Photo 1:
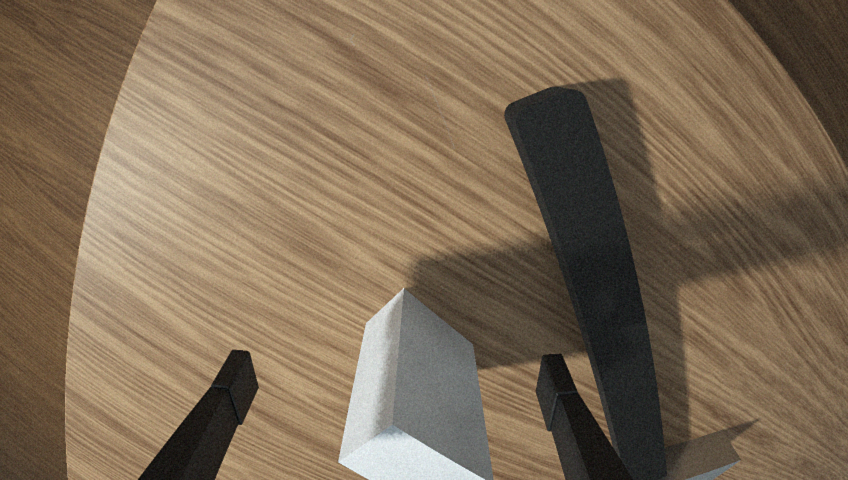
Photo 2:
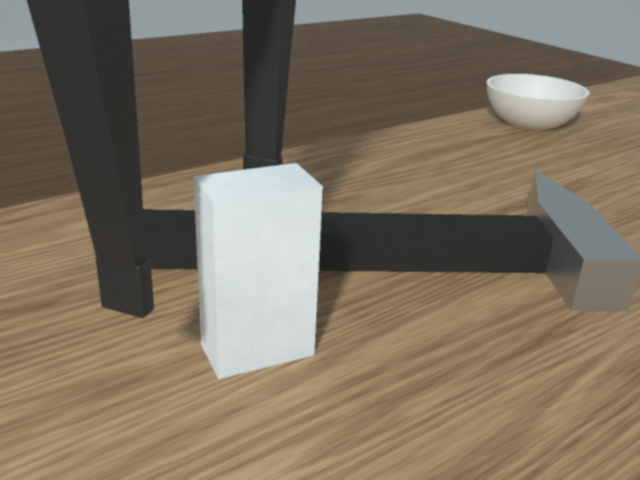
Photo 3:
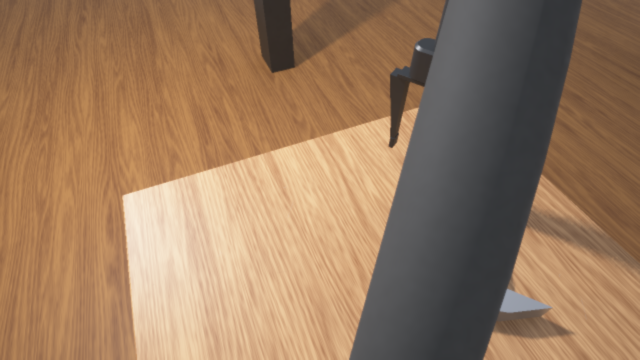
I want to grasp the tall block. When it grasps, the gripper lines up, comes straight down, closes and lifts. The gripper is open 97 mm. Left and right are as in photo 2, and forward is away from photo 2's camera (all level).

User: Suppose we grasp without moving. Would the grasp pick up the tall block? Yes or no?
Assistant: No
